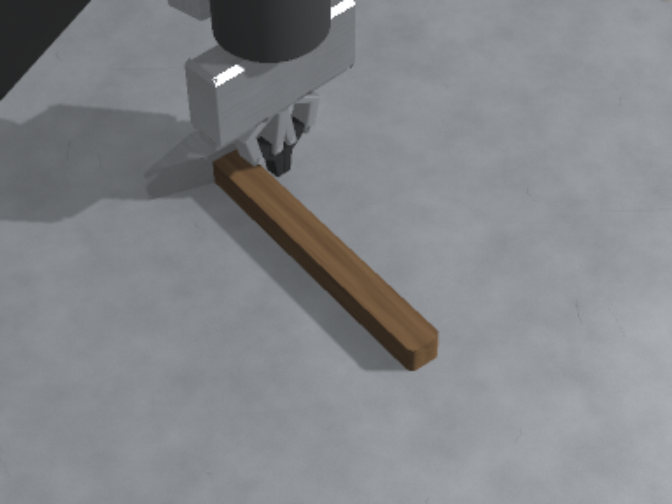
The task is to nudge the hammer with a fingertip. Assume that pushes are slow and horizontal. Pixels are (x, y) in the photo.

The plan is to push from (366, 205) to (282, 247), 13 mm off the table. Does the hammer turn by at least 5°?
Yes
